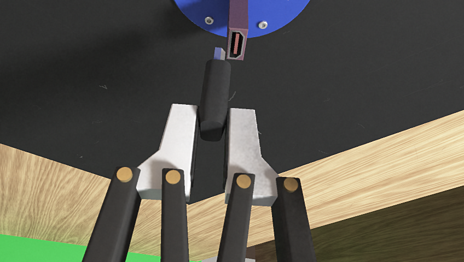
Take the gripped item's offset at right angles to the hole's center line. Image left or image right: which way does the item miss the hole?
Image left

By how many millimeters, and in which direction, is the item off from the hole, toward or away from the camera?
6.1 mm away from the camera

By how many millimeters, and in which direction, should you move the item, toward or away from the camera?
6.1 mm toward the camera

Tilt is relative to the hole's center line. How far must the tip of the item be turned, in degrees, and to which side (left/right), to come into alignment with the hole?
2 degrees, left

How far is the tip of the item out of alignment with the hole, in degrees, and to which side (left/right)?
2 degrees, right
